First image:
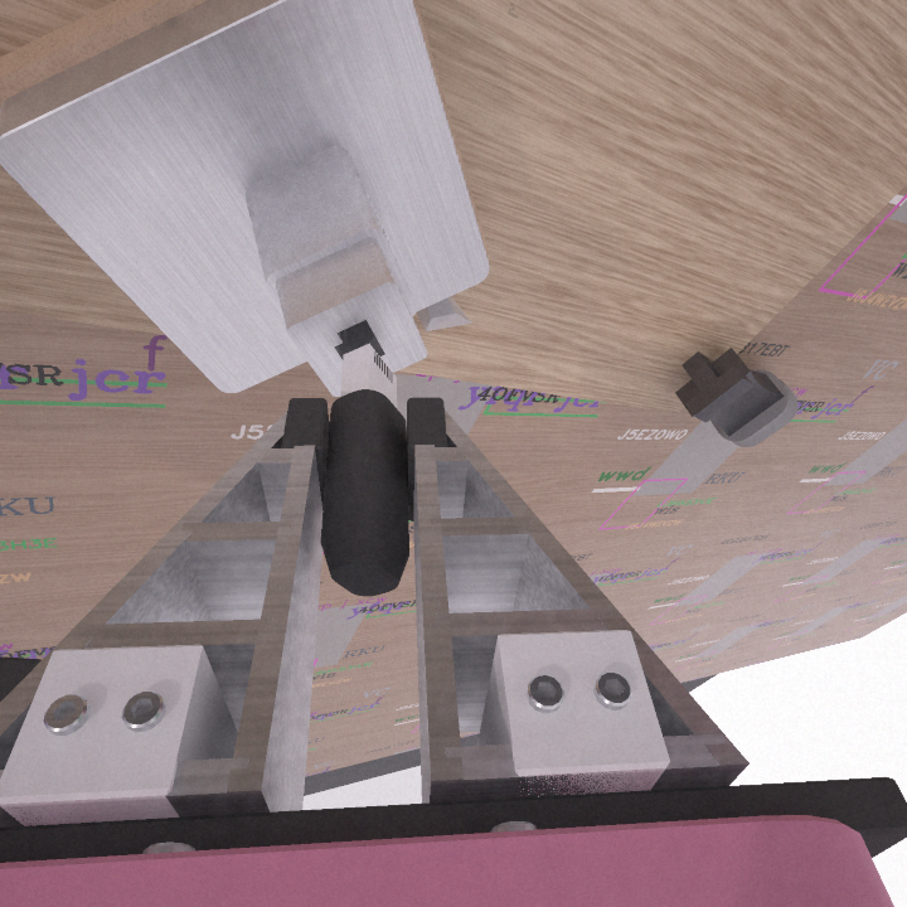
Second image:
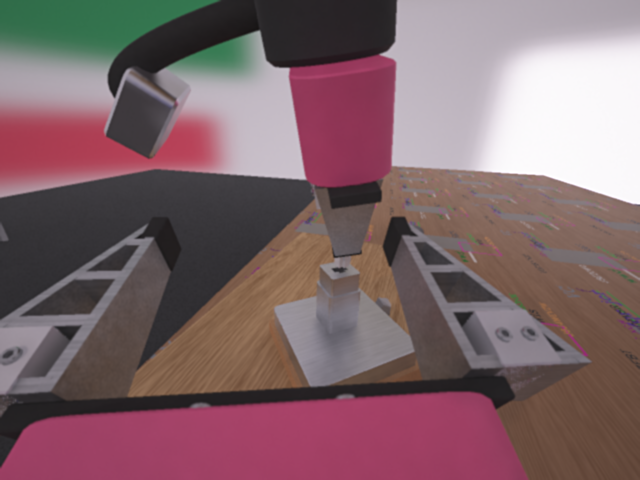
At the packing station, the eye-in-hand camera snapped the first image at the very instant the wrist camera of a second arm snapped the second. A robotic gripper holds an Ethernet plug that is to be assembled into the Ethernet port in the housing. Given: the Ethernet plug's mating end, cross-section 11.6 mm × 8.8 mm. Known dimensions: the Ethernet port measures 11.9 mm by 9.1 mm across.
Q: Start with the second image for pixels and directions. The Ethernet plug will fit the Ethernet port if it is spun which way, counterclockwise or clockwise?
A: clockwise
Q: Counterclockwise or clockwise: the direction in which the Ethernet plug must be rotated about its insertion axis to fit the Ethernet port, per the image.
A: clockwise
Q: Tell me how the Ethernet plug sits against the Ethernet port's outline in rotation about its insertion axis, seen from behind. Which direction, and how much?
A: Counterclockwise, 10 degrees
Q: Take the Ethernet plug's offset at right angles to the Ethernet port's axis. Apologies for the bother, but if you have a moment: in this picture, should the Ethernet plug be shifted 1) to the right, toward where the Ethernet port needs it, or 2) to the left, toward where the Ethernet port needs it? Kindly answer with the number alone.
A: 2
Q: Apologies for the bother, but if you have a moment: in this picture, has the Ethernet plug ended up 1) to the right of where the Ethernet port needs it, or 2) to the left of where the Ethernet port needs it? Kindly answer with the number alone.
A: 1
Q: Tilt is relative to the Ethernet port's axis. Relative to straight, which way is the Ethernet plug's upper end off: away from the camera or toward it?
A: Its upper end is off toward the camera.
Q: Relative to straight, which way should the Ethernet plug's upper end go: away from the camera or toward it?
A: Its upper end should go away from the camera.
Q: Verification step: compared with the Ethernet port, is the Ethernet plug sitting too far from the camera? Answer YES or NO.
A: YES
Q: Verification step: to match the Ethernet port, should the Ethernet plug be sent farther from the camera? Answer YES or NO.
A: NO
